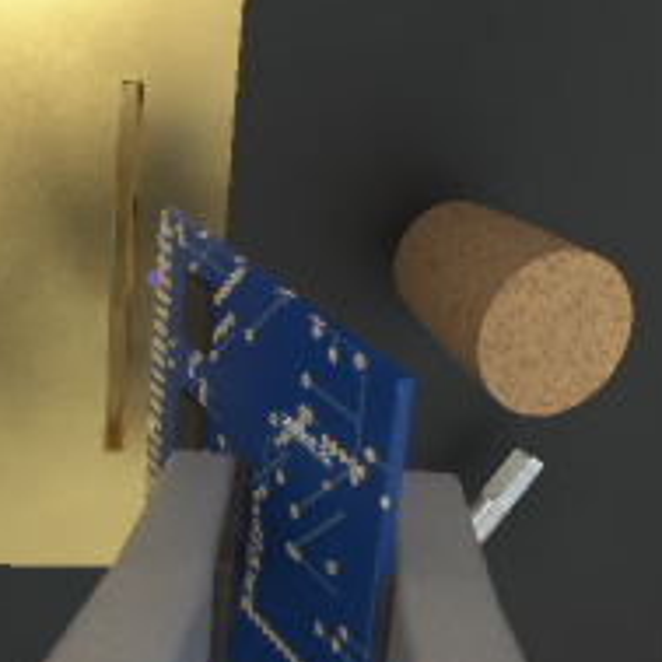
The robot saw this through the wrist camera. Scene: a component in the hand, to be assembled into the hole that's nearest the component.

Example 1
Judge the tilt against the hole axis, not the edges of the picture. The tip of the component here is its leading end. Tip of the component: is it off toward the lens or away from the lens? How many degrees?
Toward the lens, 4.8°
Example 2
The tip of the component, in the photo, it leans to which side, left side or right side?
left
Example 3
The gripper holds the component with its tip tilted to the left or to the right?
The tip is tilted to the left.
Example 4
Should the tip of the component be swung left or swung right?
It should be swung right.
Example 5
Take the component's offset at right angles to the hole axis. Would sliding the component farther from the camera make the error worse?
Yes
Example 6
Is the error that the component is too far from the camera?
Yes
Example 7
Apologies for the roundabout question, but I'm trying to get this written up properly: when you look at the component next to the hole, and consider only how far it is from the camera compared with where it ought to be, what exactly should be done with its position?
Move it closer to the camera
